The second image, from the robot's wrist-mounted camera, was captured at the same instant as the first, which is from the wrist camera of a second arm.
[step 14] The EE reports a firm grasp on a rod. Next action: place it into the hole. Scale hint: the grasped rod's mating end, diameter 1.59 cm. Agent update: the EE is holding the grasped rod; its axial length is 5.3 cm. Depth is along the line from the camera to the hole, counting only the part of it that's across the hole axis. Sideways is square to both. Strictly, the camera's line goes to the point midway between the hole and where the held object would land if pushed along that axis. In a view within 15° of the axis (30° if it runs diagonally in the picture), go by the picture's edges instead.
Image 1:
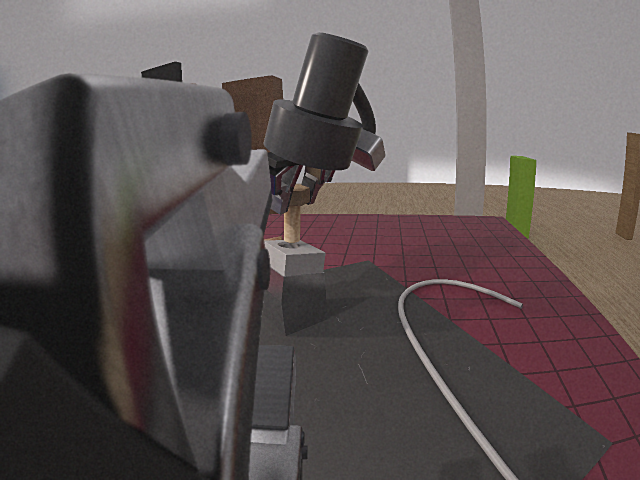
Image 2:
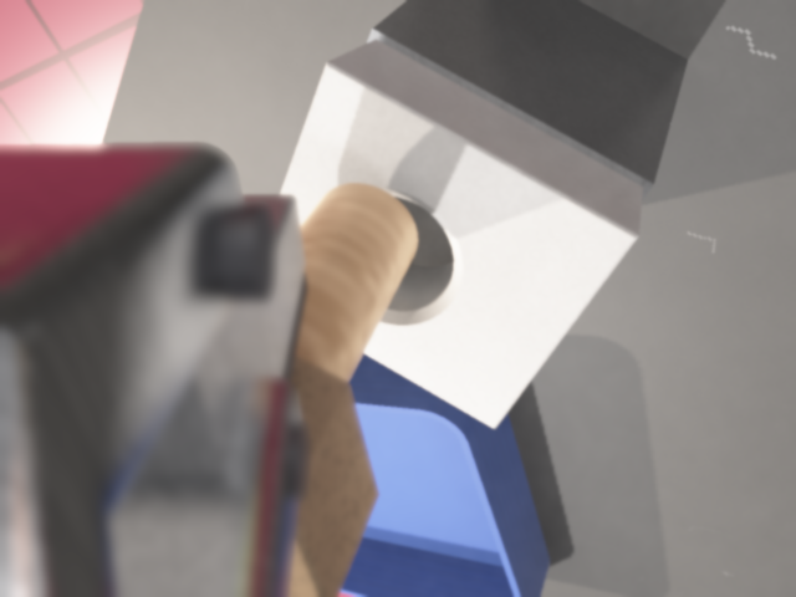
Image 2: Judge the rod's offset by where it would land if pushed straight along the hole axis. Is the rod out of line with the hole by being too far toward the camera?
Yes
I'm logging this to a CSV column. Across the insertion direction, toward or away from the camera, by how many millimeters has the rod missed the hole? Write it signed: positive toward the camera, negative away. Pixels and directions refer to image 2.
4
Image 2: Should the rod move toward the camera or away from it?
away
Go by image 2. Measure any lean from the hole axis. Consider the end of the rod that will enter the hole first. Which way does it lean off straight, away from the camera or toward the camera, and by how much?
Toward the camera, 7°
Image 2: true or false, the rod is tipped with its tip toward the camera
true
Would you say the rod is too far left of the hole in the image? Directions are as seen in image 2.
Yes
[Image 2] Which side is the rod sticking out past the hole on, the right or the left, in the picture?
left
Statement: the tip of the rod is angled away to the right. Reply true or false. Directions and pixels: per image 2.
false
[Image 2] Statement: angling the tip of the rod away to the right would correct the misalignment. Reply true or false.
true
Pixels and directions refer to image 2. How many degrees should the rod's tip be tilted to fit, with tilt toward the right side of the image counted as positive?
6°
